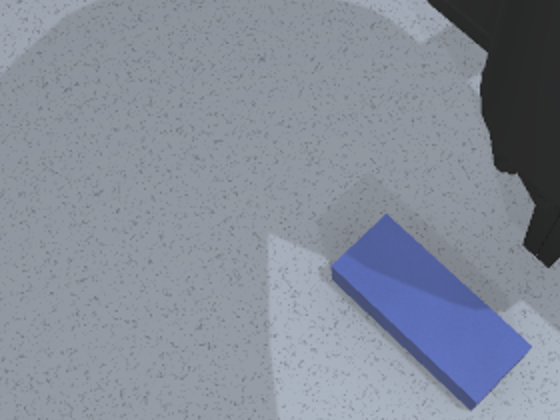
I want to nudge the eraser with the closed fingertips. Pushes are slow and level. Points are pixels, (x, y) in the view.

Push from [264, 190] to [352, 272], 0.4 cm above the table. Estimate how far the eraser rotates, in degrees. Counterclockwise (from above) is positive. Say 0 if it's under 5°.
0
